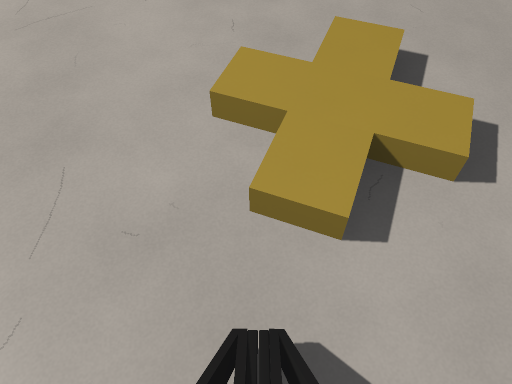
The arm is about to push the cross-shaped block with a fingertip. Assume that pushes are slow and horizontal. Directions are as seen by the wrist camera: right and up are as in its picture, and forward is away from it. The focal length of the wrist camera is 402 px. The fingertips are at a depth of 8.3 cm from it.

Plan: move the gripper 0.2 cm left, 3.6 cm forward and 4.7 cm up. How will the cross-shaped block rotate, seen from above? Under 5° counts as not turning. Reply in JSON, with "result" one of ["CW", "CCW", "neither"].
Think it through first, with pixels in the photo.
The push goes from (258, 341) to (250, 136).
In the photo, it goes mostly up.
The center of mass is at (337, 107).
The push's line passes left of the center of mass.
Pushing up, left of the center of mass, turns it clockwise.
Answer: {"result": "CW"}

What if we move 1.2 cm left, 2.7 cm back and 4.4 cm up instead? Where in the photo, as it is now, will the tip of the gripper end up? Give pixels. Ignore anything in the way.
(175, 99)
